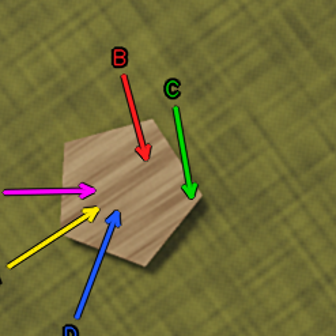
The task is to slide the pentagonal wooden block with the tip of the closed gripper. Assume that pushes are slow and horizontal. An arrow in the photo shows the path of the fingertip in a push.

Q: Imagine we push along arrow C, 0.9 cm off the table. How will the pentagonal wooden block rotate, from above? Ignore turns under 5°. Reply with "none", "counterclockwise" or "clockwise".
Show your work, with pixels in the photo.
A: The push goes from (175, 108) to (191, 196).
In the photo, it goes mostly down.
The center of mass is at (124, 191).
The push's line passes right of the center of mass.
Pushing down, right of the center of mass, turns it clockwise.
Answer: clockwise
